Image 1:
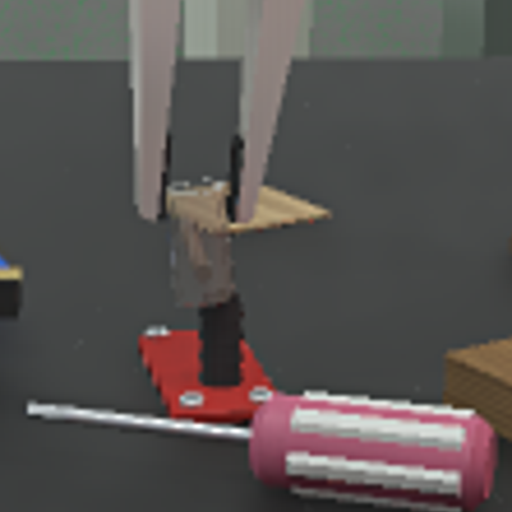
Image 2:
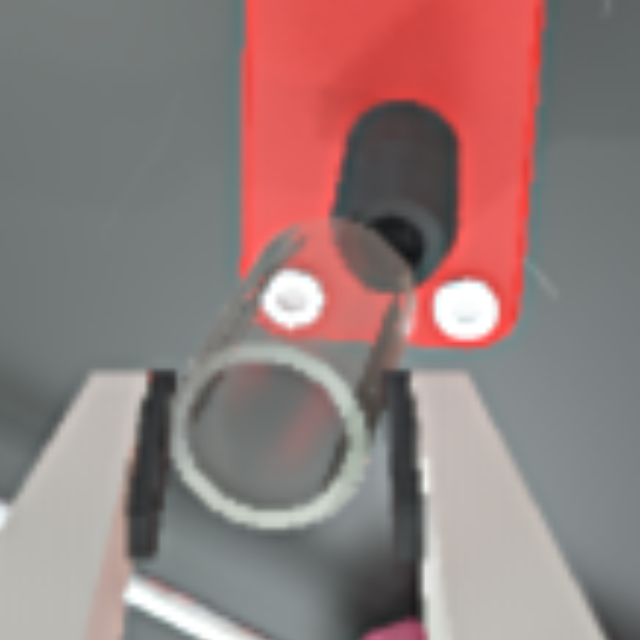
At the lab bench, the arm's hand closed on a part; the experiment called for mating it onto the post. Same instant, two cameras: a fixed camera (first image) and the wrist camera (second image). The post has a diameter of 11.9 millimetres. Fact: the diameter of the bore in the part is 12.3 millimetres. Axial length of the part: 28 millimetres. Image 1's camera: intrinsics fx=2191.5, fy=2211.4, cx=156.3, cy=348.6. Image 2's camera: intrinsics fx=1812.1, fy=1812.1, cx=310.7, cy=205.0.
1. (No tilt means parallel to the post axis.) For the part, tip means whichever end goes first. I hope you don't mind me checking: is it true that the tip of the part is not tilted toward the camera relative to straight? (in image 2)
Yes
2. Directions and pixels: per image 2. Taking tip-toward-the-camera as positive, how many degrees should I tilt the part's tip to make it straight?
3 degrees
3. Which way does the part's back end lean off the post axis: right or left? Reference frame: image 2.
Left
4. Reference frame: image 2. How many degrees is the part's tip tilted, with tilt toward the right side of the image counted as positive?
6°
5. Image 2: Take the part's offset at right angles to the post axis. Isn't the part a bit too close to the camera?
No
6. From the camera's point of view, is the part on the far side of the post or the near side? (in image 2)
The far side
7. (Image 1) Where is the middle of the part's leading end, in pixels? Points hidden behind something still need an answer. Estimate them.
(205,298)
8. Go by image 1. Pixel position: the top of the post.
(221,295)
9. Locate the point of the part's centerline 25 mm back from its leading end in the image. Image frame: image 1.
(195,201)
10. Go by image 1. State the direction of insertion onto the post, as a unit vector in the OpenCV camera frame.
[0.00, 0.94, 0.33]
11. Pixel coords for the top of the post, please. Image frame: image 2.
(391,246)
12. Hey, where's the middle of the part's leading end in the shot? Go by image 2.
(331,297)
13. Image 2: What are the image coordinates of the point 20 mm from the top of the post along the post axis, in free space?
(379,348)
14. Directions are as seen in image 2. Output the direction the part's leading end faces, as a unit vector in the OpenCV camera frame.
[0.18, -0.32, 0.93]
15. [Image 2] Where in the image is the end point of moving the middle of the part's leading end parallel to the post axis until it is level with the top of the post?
(332,292)
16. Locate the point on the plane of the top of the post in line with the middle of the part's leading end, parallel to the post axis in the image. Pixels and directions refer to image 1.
(205,301)
